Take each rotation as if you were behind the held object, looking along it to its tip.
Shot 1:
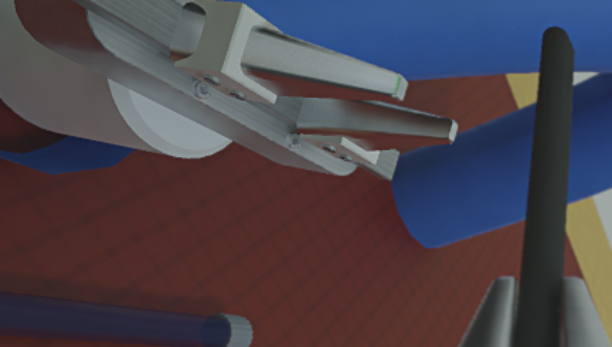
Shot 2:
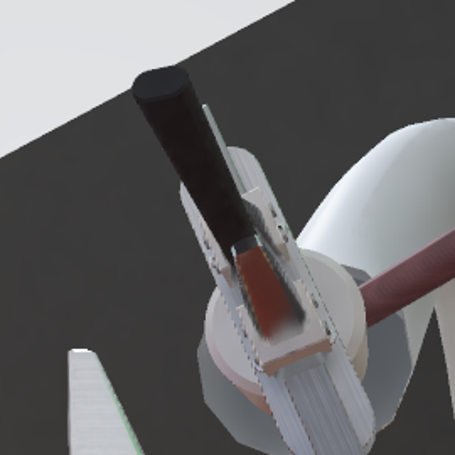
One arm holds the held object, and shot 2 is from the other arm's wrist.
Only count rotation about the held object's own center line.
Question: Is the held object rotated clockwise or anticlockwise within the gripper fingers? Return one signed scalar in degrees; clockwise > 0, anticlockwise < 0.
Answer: -21

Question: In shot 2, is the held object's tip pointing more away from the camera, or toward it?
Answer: Toward
